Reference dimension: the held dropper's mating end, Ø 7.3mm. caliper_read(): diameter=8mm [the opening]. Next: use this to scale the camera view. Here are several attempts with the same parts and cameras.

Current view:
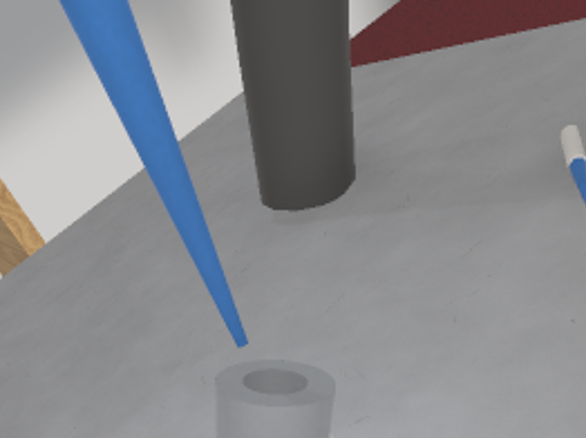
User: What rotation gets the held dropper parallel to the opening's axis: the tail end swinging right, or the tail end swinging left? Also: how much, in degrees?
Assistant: right, 24°
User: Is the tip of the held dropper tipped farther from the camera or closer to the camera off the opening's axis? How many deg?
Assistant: closer, 2°

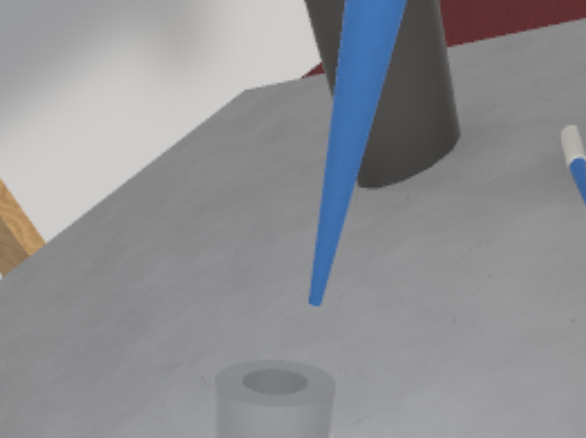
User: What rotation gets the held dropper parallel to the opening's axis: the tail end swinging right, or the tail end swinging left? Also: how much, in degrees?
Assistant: left, 6°
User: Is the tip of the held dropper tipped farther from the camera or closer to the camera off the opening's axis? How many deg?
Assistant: farther, 14°

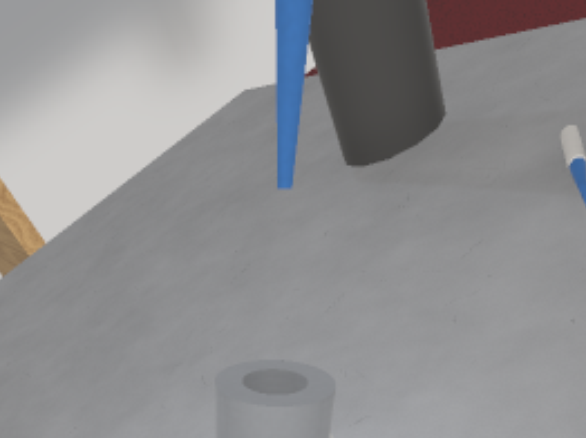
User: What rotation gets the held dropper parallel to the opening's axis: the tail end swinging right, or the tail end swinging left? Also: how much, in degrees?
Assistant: 0°
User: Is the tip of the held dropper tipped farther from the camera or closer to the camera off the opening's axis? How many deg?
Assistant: 0°

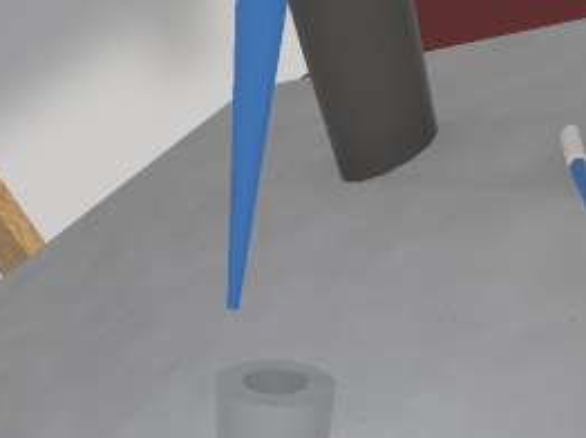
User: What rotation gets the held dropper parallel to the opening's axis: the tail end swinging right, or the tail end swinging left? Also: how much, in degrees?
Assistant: left, 5°
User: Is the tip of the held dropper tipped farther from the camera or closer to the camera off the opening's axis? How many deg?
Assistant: closer, 4°

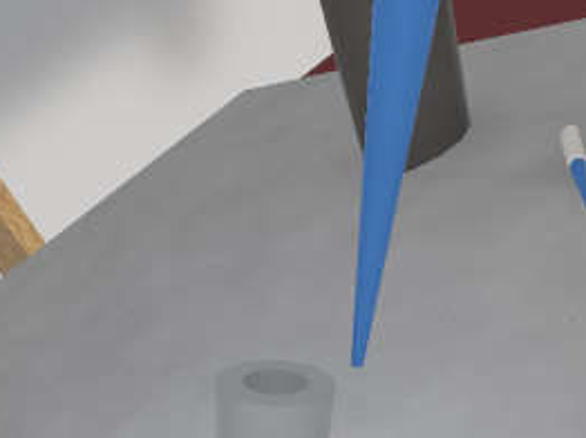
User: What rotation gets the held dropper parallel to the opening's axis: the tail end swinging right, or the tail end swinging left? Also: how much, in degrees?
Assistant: 0°
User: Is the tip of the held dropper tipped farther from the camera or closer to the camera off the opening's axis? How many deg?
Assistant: 0°
